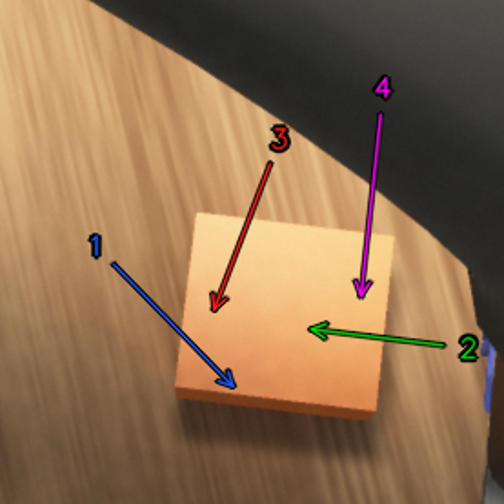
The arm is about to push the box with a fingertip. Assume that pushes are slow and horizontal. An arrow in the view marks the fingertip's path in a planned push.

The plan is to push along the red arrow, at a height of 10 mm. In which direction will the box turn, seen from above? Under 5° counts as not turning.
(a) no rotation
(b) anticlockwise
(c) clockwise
b
